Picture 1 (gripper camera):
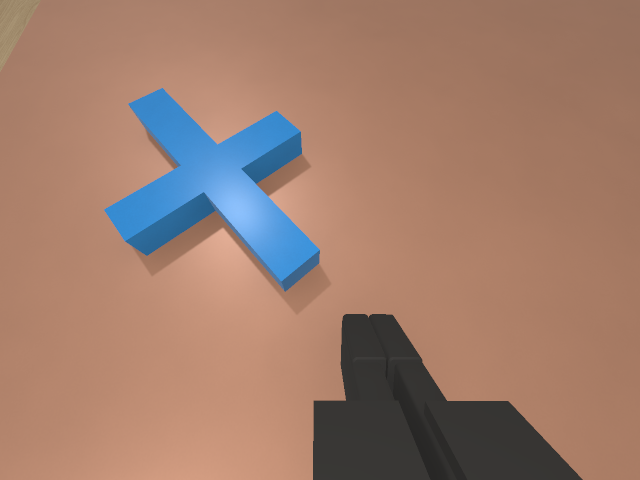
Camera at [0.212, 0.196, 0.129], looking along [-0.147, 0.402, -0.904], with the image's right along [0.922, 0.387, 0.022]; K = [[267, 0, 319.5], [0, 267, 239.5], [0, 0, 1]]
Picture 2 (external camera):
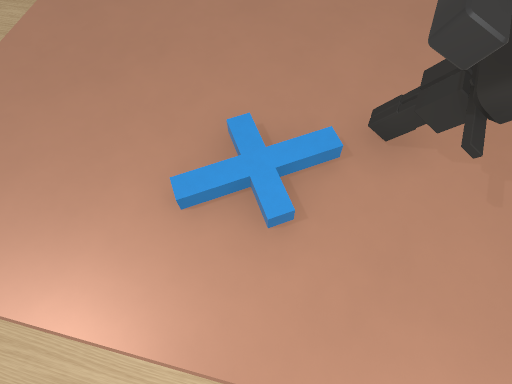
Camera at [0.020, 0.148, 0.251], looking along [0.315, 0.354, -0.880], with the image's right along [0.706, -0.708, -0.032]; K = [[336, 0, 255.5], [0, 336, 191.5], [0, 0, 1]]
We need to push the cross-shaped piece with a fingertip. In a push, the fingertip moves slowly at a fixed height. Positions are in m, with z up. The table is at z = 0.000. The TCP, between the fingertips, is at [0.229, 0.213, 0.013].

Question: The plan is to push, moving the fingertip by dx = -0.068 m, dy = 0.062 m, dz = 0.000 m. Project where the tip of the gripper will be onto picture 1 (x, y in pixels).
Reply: [284, 176]

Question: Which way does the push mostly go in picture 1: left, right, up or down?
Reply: up

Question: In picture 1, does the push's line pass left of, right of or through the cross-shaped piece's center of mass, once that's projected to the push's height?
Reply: Right of it

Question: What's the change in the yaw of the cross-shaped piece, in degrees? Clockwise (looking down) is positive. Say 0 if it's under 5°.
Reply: -20

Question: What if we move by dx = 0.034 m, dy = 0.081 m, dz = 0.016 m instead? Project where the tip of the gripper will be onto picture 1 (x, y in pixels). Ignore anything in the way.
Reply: [498, 196]

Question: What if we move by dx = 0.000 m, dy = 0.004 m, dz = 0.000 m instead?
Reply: [370, 332]

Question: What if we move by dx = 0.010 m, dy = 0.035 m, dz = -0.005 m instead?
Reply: [408, 279]

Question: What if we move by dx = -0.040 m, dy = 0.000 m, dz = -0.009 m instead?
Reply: [282, 307]
